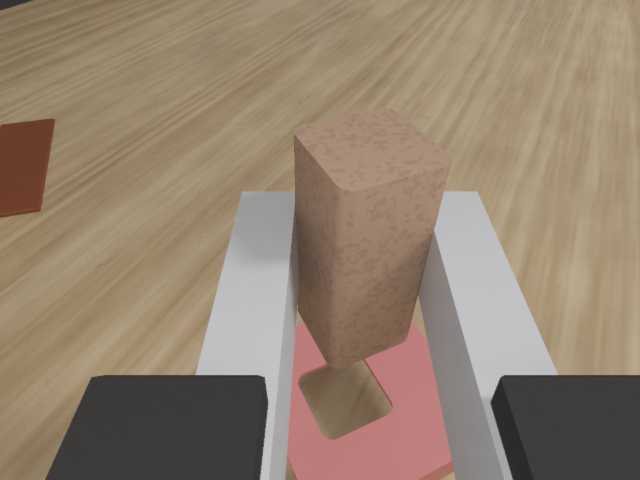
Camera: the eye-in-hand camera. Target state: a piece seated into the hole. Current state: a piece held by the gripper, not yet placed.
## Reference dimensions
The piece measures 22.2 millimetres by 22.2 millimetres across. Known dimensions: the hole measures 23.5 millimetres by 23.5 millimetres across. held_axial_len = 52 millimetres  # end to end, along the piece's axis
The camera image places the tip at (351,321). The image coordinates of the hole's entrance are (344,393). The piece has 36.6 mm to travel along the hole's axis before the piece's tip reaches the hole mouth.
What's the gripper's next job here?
It's lined up and straight, so slide it straight in.

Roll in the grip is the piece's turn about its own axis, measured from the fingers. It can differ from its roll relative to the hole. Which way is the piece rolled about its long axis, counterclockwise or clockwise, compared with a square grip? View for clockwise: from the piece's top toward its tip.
counterclockwise

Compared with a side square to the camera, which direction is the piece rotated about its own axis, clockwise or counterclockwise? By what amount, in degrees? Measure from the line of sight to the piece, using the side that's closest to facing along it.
33 degrees counterclockwise
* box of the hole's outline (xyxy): [294, 350, 396, 443]
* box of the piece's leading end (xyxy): [294, 278, 412, 372]
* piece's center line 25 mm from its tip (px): (358,251)
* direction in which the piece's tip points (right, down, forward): [-0.03, 0.73, 0.69]
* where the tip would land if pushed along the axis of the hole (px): (343,394)
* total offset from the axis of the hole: 0.3 mm
